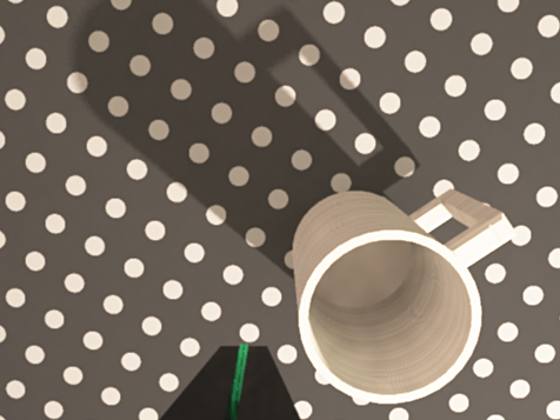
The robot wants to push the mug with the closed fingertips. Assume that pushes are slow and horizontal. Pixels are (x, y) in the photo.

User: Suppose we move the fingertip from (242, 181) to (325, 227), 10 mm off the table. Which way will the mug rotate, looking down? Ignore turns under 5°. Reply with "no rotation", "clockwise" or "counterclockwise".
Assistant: no rotation

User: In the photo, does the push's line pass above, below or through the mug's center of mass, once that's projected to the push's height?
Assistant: Through it

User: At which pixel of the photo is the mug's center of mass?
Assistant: (376, 268)

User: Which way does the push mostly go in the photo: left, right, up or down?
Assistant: right
